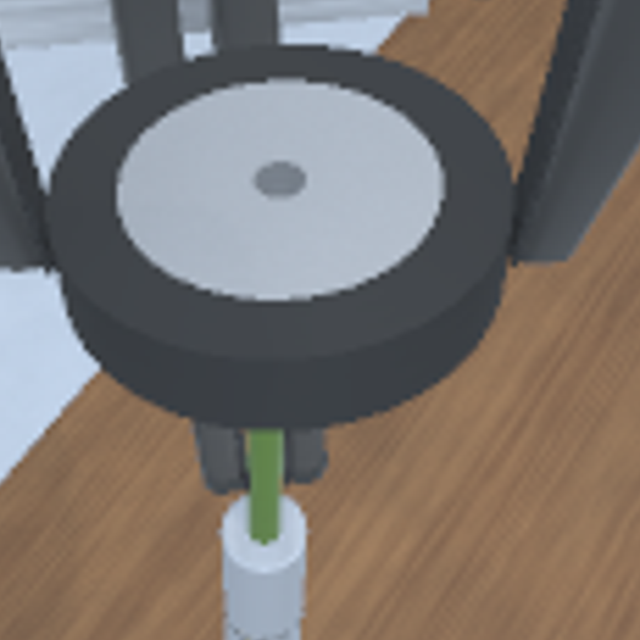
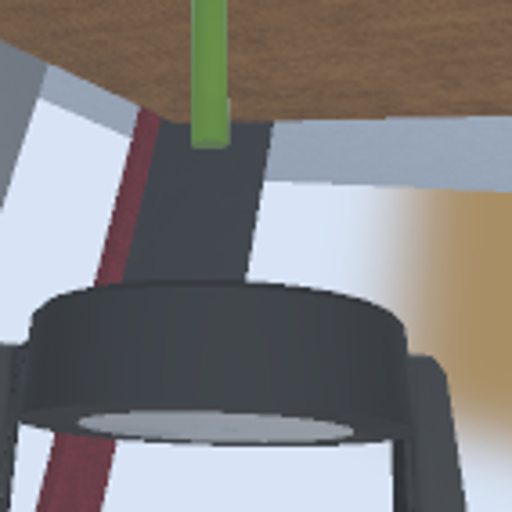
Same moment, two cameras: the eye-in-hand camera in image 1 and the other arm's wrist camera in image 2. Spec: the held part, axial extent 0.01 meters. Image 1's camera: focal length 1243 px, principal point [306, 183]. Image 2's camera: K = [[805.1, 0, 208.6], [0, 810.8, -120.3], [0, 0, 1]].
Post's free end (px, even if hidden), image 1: [265, 322]
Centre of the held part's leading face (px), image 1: [283, 257]
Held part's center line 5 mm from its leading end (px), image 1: [281, 218]
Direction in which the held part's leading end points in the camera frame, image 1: [0.02, 0.74, 0.67]
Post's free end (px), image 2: [209, 145]
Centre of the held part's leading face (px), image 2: [217, 322]
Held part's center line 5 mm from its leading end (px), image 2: [216, 376]
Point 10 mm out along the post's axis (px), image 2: [209, 239]
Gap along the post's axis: 17.7 mm
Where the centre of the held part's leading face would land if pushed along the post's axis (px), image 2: [216, 155]
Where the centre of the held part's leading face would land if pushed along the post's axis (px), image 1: [281, 363]

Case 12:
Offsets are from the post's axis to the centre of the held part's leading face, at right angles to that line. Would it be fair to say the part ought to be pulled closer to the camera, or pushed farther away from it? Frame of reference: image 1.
pushed

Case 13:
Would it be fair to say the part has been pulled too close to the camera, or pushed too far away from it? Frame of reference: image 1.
pulled

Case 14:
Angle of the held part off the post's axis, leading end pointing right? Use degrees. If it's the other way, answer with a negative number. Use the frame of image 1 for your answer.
+3

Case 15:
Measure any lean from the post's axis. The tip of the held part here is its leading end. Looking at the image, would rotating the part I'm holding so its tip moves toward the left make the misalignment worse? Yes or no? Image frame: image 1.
No

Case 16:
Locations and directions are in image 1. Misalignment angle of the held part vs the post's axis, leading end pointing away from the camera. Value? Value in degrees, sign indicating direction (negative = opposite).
-7

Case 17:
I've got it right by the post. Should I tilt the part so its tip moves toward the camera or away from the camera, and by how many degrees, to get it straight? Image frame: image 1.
Tip away from the camera, 7°

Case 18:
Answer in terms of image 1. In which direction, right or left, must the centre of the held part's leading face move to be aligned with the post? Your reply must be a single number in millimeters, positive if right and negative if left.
-1.6

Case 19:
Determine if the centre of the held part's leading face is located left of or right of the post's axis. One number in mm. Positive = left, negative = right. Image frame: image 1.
-1.6

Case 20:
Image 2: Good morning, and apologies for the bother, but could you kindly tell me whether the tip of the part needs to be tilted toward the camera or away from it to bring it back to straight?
Toward

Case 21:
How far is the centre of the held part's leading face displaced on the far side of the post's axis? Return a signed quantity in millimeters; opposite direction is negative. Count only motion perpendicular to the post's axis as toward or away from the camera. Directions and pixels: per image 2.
+5.2

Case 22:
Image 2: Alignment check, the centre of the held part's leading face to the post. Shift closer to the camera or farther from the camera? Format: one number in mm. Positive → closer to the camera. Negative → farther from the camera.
+5.2
